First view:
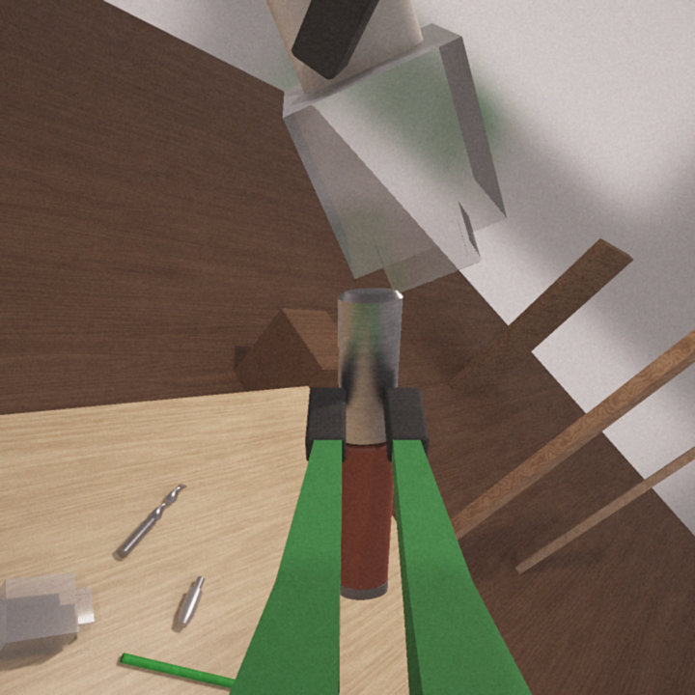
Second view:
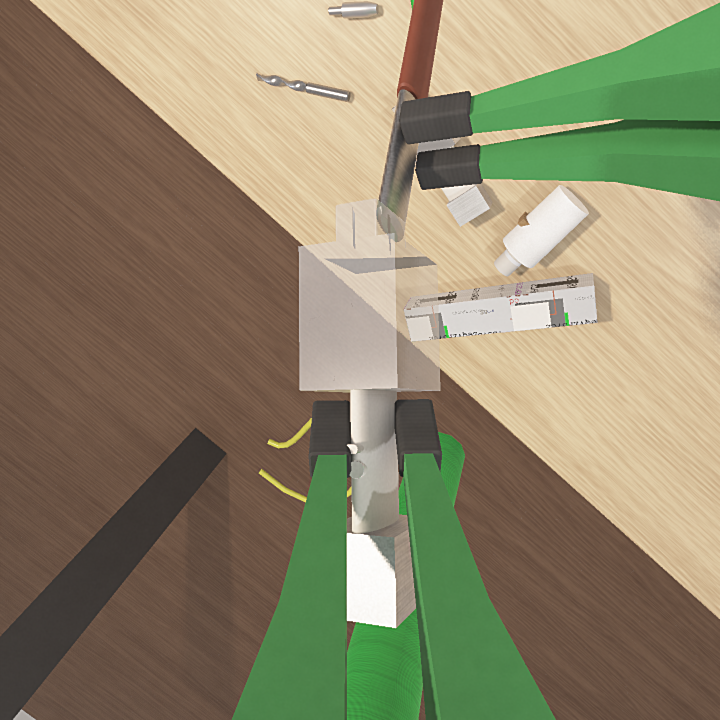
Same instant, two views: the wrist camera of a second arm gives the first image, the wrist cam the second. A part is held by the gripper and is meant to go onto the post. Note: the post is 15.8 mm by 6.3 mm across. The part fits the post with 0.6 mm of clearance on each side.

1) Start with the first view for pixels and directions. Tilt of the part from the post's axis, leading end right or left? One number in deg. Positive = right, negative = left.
+21

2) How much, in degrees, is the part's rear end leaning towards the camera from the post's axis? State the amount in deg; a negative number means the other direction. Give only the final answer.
+6

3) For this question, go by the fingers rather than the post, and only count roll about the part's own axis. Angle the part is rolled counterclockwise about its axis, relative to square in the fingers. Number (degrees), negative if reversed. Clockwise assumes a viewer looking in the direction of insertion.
+25

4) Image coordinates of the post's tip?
(370,291)

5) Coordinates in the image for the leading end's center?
(432,267)

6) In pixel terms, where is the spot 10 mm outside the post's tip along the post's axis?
(371,251)

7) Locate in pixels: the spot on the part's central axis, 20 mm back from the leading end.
(405,189)

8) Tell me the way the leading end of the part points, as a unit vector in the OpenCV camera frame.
[0.37, 0.75, 0.55]

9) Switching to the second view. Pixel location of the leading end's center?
(371,213)

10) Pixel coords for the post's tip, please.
(389,229)

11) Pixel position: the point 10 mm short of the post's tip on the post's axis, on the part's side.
(384,258)

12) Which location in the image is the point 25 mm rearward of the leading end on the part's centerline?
(373,309)

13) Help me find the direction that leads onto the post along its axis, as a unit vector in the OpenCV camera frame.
[0.16, -0.90, 0.40]

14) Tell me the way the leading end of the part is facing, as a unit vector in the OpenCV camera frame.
[-0.01, -1.00, 0.08]

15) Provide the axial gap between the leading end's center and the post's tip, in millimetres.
6.2

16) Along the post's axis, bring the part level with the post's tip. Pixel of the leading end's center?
(375,194)

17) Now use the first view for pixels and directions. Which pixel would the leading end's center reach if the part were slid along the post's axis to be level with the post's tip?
(430,291)

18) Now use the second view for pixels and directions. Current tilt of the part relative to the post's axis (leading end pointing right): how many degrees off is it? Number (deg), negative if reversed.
-11

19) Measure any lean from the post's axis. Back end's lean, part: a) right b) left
a
